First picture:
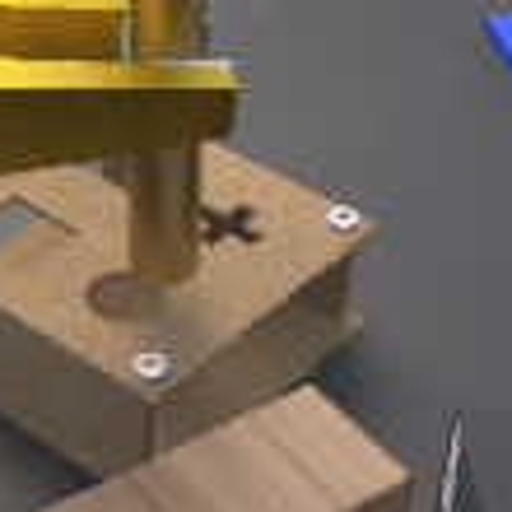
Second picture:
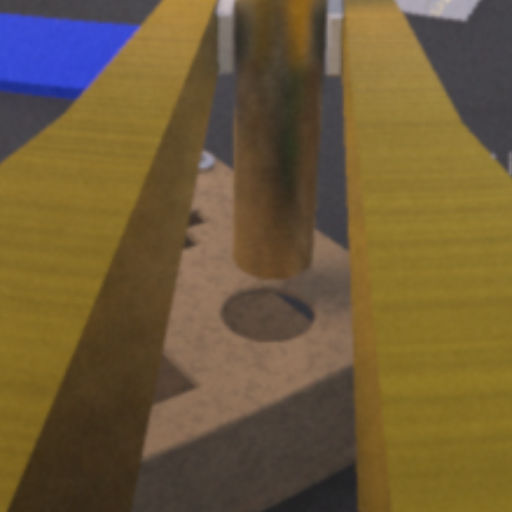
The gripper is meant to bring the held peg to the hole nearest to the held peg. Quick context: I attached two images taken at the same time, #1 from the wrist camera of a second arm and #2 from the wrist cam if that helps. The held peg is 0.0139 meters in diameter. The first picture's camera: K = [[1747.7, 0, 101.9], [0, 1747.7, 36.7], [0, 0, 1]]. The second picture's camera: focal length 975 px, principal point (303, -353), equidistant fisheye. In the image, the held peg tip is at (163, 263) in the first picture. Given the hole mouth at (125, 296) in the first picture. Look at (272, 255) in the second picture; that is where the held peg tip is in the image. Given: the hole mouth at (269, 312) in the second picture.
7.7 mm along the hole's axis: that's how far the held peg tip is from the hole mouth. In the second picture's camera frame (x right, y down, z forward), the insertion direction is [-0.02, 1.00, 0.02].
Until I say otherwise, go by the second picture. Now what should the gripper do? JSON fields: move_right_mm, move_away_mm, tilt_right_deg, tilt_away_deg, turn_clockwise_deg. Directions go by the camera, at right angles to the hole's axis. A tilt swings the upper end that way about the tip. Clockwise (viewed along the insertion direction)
{"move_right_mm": -0.5, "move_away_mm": -7.2, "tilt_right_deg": -1, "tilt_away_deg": 2, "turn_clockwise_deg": 0}
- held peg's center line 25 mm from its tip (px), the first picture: (165, 159)
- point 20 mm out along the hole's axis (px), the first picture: (129, 214)
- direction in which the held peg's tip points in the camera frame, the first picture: [0.01, 0.84, 0.54]
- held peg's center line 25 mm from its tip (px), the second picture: (276, 140)
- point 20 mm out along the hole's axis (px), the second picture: (269, 222)
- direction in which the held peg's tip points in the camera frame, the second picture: [-0.04, 1.00, 0.06]
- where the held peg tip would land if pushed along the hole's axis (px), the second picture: (272, 287)
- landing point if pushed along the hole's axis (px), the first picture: (161, 294)
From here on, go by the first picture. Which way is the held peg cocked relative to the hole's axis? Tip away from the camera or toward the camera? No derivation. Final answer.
away
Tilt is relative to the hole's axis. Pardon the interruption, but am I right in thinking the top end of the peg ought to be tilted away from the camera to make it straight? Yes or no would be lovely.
Yes
